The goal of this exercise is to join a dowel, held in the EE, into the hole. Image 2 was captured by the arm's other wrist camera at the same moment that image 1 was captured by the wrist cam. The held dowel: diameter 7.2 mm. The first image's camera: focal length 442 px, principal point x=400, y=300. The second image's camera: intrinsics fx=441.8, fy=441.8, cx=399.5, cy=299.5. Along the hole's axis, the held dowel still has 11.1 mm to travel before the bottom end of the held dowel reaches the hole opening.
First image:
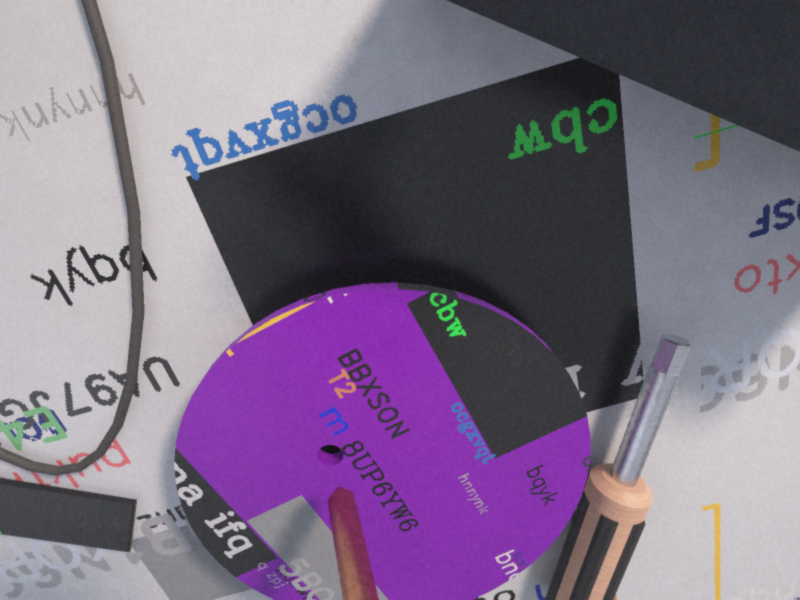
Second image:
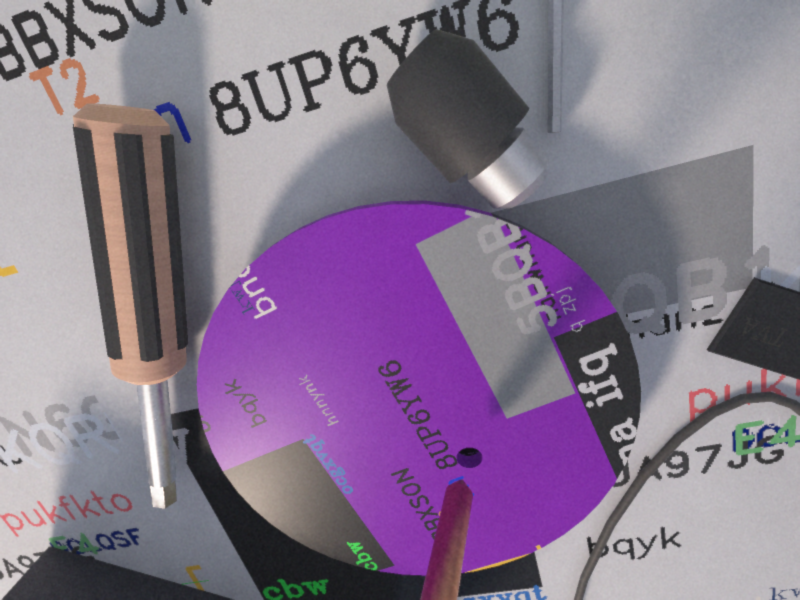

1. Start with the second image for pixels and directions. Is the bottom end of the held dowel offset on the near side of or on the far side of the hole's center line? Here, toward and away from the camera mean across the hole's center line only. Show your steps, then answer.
The second image: leading end at x=461, y=481, hole at x=469, y=457
The first image: leading end at x=338, y=488, hole at x=330, y=455
Let g be the gap along the axis, d the offset away from the second image's camera, and s the offset to the right in the second image
s ≈ -2.8 mm
In the second image it looks 5.8 mm out along the axis: 0.67 g + 0.75 d + 0.01 s = 5.8
In the first image it looks 8.2 mm out along the axis: 0.65 g - 0.73 d + 0.21 s = 8.2
Solving: g = 11.1 mm, d = -2.2 mm
Answer: Near side
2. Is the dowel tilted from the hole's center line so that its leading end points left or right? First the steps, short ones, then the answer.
Leading end at x=461, y=481
30 mm back along its center line: x=440, y=589
If it were straight, that would be at x=470, y=592
The difference has a component of 29.5 px left
At about 4.88 px/mm, that's 29.5 / 4.88 = 6.0 mm
Its back end leans asin(6.0 / 30) = 12° that way, so its leading end points right
Answer: Right
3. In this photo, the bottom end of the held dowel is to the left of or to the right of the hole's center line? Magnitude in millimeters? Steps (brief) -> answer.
Leading end at x=461, y=481, hole at x=469, y=457
Gap along the axis ≈ 11.1 mm
Pushed straight in, it lands at x=459, y=452
Its miss has a component of 9.7 px left
Scale that way ≈ 3.46 px/mm
Offset = 9.7 / 3.46 = 2.8 mm
Answer: Left, 2.8 mm
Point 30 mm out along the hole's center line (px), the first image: x=320, y=546
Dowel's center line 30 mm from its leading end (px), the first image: x=359, y=592
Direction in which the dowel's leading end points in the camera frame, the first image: [-0.27, -0.33, 0.90]
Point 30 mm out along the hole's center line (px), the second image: x=479, y=550
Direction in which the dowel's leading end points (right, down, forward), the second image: [0.27, -0.38, 0.89]
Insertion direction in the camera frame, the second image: [0.07, -0.38, 0.92]
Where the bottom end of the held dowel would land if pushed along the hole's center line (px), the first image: x=341, y=459
